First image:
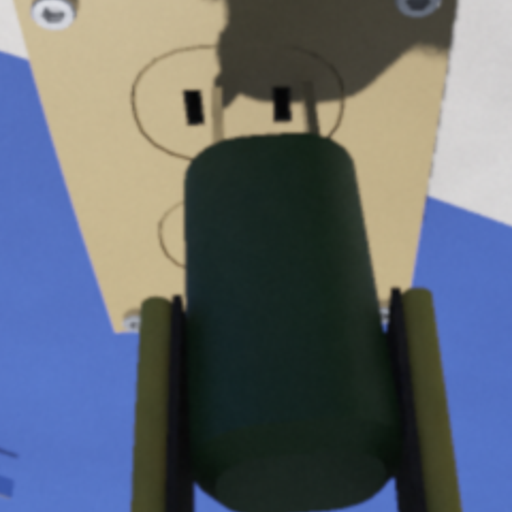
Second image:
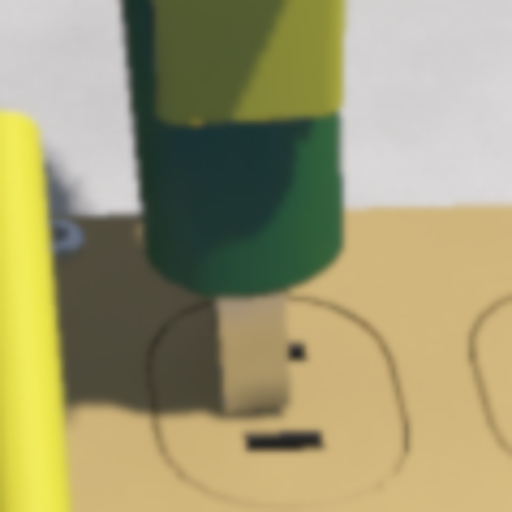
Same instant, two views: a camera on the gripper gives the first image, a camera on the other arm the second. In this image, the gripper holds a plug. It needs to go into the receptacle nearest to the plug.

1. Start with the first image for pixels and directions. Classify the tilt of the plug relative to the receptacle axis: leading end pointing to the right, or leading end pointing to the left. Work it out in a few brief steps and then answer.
Leading end at (262, 99)
50 mm back along its center line: (292, 404)
If it were straight, that would be at (269, 426)
The difference has a component of 22.5 px to the right
At about 9.07 px/mm, that's 22.5 / 9.07 = 2.5 mm
Its tail end leans asin(2.5 / 50) = 3° that way, so its leading end points to the left
Answer: Left
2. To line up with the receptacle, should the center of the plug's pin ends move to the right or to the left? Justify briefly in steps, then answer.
Leading end at (262, 99), receptacle at (238, 106)
Gap along the axis ≈ 0.8 mm
Pushed straight in, it lands at (262, 95)
Its miss has a component of 24.4 px to the right
Scale that way ≈ 6.99 px/mm
Offset = 24.4 / 6.99 = 3.5 mm
Answer: Left
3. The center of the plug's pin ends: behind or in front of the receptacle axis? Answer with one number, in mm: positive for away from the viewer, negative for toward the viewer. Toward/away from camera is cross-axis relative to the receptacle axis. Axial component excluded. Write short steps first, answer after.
The first image: leading end at (262, 99), receptacle at (238, 106)
The second image: leading end at (250, 365), receptacle at (275, 395)
Let g be the gap along the axis, d the offset away from the first image's camera, and s the offset to the right in the first image
s ≈ 3.5 mm
In the first image it looks -1.0 mm out along the axis: 0.73 g + 0.69 d - 0.01 s = -1.0
In the second image it looks -2.7 mm across the axis (right is positive): 0.99 d - 0.12 s = -2.7
Solving: g = 0.9 mm, d = -2.3 mm
Answer: -2.3
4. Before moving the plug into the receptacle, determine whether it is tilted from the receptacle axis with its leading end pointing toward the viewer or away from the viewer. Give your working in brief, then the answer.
If it were straight, the plug would be seen about 46° from end-on
It's seen about 41° from end-on
Its tail end leans 46 - 41 = 5° toward the viewer, so its leading end points away from the viewer
Answer: Away
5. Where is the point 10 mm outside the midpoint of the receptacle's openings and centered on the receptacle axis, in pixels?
(237, 159)
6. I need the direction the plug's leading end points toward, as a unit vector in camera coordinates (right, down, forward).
[-0.14, -0.78, 0.61]
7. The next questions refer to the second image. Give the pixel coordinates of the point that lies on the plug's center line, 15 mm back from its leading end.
(242, 243)
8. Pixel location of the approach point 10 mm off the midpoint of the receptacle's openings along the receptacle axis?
(281, 317)
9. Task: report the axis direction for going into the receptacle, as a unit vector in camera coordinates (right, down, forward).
[-0.01, 0.82, 0.57]
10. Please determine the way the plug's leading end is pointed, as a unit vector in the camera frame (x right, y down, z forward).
[0.09, 0.85, 0.52]
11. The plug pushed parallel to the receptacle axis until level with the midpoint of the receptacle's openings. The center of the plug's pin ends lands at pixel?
(250, 371)
